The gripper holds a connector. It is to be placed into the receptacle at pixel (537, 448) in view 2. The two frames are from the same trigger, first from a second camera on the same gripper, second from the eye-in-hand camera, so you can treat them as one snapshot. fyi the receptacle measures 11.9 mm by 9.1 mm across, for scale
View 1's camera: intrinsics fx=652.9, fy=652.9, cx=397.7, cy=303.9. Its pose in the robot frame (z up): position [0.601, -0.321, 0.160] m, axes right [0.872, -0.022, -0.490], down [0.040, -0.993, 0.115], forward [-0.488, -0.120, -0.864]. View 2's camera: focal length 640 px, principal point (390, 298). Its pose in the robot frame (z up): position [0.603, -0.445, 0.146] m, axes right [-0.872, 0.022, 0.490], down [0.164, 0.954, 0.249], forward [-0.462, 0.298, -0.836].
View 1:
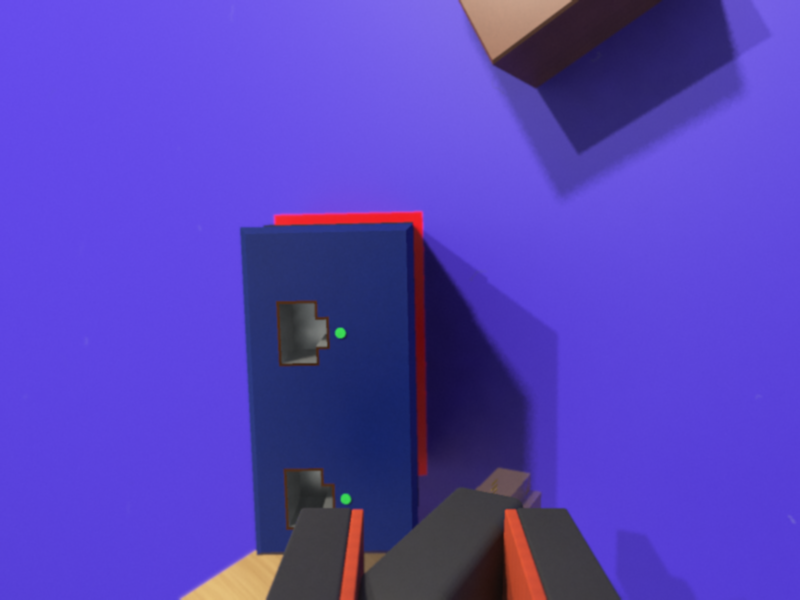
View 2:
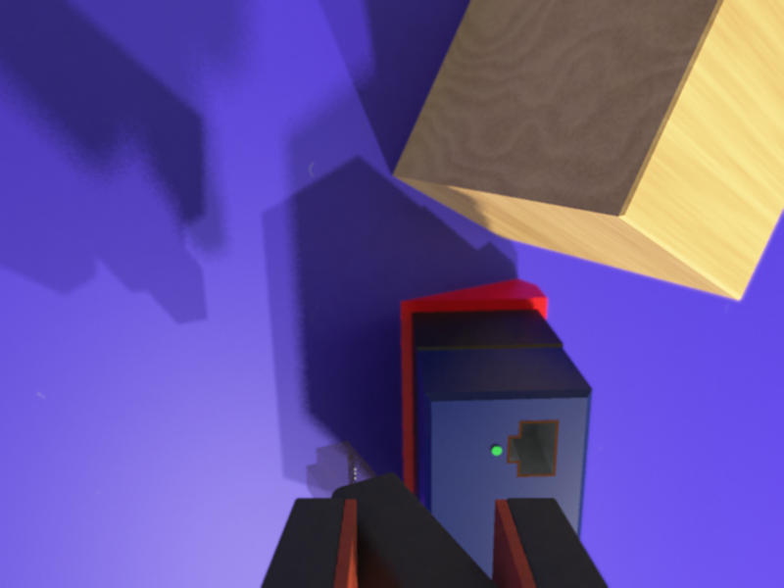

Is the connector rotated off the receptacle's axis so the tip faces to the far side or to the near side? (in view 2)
near side

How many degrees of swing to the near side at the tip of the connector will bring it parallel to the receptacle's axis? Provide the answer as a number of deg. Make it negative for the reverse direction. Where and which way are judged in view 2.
-5.0

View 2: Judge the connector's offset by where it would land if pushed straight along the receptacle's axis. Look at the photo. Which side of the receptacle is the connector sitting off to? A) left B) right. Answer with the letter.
A

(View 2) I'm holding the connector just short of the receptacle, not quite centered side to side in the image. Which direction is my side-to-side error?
Leftward.

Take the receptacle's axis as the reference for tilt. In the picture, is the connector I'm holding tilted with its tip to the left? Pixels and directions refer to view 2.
Yes

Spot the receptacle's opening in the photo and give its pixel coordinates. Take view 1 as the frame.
(304, 499)

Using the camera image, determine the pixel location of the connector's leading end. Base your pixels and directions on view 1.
(513, 498)

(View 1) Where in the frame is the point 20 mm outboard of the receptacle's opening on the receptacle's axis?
(287, 546)

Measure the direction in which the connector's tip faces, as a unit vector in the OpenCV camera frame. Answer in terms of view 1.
[0.46, -0.10, 0.88]

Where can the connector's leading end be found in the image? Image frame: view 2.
(332, 469)

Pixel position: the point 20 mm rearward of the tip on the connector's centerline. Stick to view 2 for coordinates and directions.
(375, 527)

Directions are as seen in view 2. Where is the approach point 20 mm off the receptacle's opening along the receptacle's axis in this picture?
(563, 508)

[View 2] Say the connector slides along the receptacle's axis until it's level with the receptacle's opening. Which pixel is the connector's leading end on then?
(333, 459)

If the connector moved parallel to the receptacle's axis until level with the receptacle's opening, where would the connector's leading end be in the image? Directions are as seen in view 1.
(510, 490)
